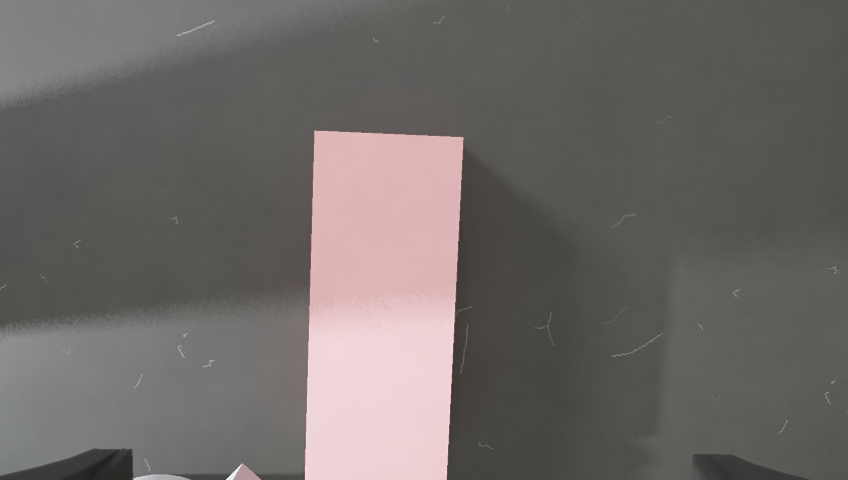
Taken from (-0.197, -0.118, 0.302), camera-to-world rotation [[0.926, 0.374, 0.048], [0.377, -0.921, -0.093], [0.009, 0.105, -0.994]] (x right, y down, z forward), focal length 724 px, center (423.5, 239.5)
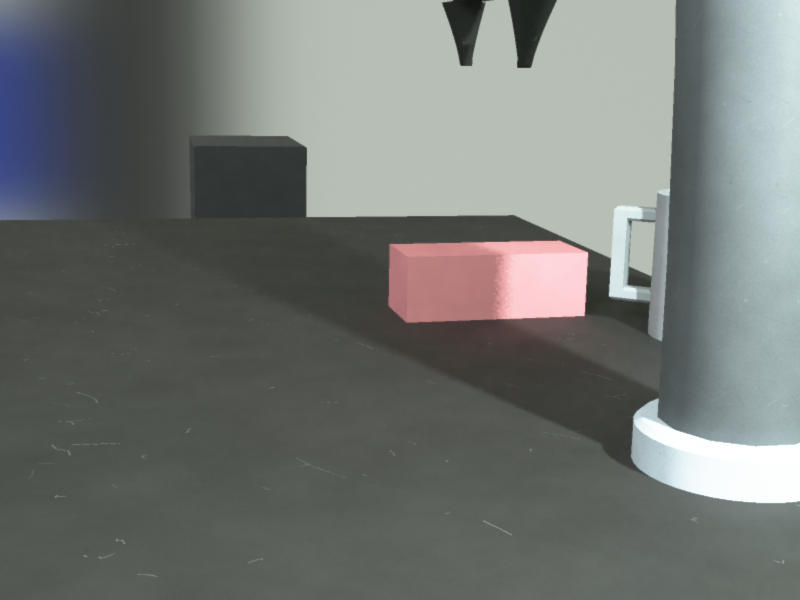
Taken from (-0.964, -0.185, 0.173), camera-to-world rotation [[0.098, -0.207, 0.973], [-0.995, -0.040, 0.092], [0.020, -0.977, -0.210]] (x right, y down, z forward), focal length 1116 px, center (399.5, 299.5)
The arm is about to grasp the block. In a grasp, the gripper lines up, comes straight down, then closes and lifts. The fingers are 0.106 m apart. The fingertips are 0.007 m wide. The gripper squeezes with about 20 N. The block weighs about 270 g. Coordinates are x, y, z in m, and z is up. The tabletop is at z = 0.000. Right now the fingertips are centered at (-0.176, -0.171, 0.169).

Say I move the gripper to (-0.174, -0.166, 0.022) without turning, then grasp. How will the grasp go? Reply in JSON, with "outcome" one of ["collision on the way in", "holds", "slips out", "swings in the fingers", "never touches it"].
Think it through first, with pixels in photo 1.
Open fingertips: (289, 299) and (559, 302)
Their height above the table: 0.022 m
Way in: clear.
The fingers overlap it by 0.023 m from their tips.
Width at the pads: 0.051 m
Once gripped, the pads press on it head-on.
Weight: about 270 g
Center of mass: (384, 302), 0.001 m horizontally from the middle of where it's gripped
The pads can hold that.
Answer: {"outcome": "holds"}

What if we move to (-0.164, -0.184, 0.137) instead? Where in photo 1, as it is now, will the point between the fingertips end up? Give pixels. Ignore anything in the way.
(438, 476)

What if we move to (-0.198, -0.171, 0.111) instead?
(337, 348)

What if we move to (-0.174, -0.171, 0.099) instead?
(419, 367)

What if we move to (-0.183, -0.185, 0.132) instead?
(366, 442)

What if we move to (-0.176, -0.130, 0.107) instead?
(472, 234)

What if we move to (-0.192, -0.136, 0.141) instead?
(407, 249)

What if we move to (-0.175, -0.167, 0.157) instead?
(425, 424)
